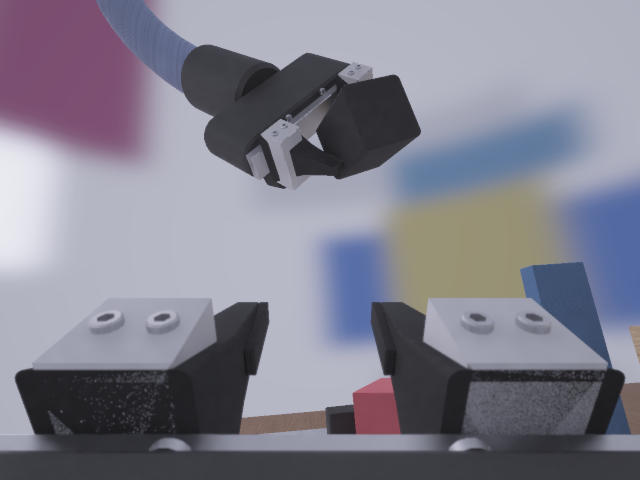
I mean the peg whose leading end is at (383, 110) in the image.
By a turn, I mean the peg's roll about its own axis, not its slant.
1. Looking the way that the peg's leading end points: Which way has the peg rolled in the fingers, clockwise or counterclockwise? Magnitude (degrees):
Counterclockwise, 24°
